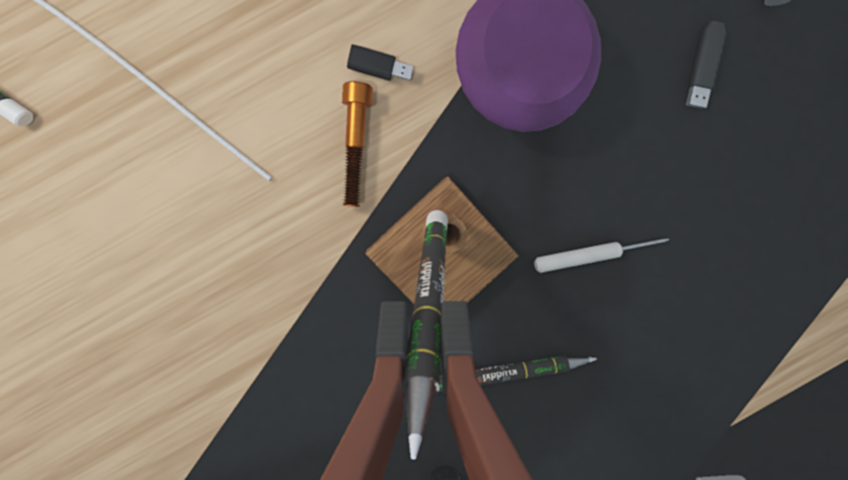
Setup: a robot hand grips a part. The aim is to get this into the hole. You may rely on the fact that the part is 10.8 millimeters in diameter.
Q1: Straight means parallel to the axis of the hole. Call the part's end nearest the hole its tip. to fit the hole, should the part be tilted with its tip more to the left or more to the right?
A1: left

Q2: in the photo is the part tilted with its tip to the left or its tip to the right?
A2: right

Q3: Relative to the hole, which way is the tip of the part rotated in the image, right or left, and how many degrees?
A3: Right, 8 degrees

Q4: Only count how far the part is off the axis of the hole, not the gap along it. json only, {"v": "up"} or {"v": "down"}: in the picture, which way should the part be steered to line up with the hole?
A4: {"v": "down"}

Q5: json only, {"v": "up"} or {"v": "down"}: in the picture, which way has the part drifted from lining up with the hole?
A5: {"v": "up"}

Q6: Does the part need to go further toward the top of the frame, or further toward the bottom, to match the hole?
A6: Further toward the bottom

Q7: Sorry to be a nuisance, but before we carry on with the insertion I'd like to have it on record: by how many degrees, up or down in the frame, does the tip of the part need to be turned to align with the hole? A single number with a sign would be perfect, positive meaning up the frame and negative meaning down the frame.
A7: -21°

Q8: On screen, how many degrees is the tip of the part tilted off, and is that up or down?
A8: 21°, up

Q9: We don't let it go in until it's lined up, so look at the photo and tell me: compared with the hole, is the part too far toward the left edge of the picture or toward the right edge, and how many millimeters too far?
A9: Toward the left edge, 7.7 mm

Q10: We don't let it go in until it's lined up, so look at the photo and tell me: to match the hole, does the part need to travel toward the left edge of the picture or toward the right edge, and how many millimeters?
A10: Toward the right edge, 7.7 mm
